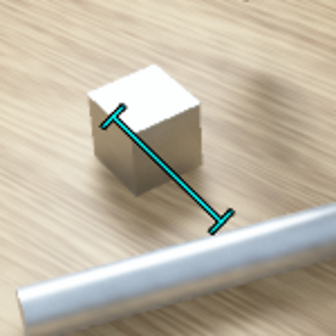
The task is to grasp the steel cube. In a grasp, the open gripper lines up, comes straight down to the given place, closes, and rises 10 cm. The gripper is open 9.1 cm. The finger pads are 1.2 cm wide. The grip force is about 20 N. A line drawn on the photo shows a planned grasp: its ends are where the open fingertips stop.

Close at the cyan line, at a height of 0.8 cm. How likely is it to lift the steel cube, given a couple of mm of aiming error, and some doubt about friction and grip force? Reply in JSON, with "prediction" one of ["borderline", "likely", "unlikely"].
{"prediction": "likely"}
